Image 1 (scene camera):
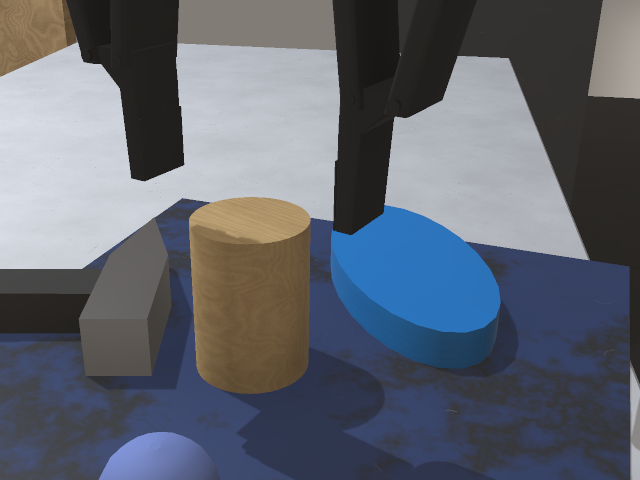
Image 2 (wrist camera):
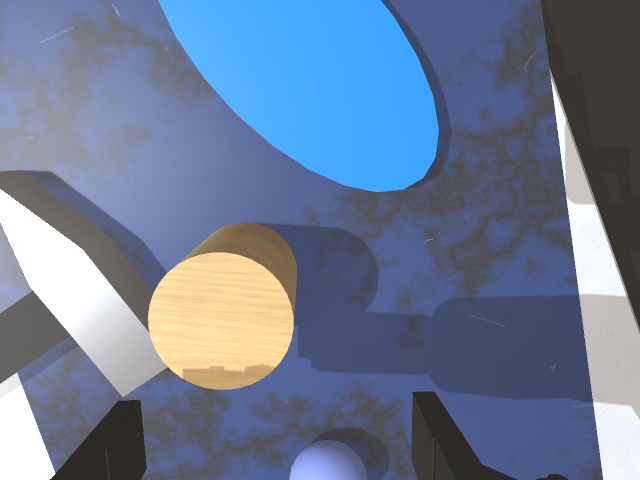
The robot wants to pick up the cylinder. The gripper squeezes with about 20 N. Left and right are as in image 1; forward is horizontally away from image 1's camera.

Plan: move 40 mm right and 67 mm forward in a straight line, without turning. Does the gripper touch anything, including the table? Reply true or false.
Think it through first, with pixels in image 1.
Path of the gripper's tip: (251, 194) to (355, 140)
Height above the table: 92 mm to 92 mm
Nothing is in the way.
Answer: false
